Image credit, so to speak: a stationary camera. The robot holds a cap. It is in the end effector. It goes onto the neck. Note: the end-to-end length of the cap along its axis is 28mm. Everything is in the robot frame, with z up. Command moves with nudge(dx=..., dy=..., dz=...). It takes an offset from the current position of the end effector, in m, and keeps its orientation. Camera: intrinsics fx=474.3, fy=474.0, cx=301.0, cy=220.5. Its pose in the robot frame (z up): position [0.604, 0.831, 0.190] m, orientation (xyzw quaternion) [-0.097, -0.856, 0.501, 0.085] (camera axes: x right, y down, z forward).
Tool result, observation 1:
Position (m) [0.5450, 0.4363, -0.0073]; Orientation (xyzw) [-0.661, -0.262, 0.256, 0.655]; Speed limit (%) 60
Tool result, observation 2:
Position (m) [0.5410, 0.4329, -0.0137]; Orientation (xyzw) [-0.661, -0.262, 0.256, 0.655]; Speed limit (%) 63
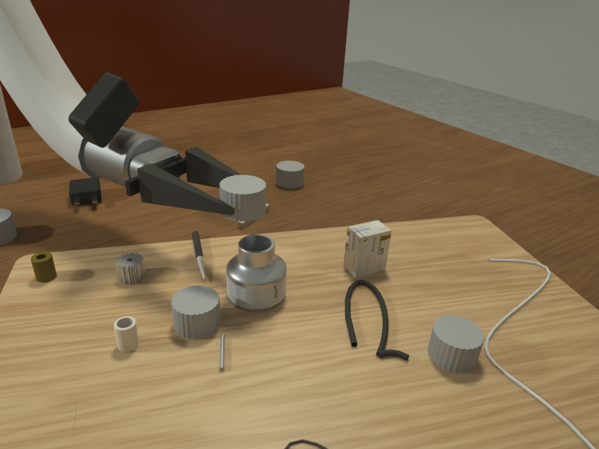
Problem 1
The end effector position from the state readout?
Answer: [0.5410, 0.4329, -0.0137]
